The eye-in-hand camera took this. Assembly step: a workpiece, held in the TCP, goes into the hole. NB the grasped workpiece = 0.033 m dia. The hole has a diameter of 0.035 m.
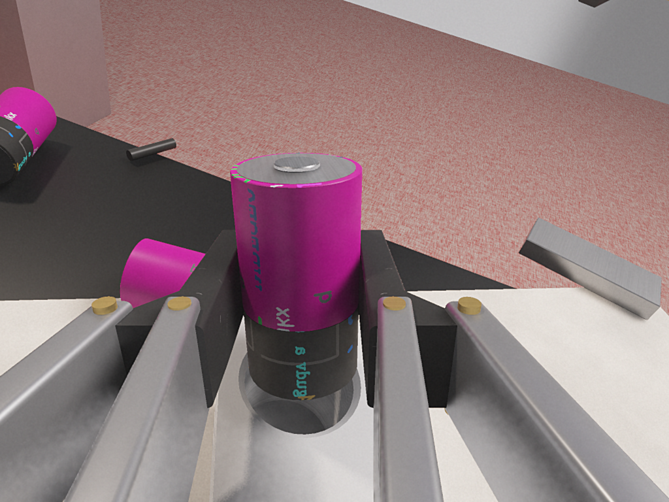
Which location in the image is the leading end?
(303, 362)
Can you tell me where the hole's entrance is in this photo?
(301, 378)
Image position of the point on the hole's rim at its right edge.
(354, 393)
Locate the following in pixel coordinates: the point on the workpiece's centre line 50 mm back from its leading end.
(298, 208)
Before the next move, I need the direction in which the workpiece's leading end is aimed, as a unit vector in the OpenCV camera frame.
[0.00, 0.91, 0.42]
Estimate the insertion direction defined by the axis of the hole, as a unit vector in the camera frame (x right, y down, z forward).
[-0.21, 0.74, 0.64]
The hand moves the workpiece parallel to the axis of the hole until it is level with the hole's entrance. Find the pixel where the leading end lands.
(299, 377)
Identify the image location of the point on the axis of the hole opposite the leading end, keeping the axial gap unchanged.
(305, 364)
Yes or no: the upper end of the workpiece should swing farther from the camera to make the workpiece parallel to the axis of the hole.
no
